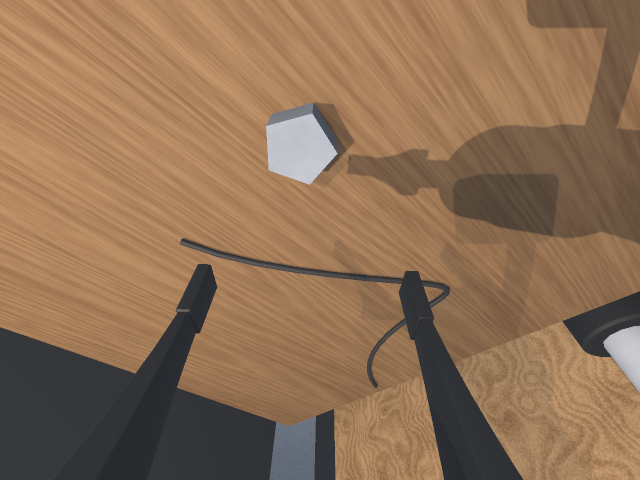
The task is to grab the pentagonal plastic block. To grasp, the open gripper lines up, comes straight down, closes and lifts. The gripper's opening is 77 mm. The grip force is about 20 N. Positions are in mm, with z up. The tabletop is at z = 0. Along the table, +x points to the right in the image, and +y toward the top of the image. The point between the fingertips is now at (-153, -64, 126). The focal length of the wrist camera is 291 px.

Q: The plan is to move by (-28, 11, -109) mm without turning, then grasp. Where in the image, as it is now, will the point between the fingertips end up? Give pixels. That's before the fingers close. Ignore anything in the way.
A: (273, 147)

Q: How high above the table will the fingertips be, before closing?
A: 17 mm

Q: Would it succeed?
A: No.

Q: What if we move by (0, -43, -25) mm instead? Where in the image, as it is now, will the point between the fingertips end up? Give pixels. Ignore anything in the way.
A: (312, 298)

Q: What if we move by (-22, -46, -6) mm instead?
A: (270, 330)
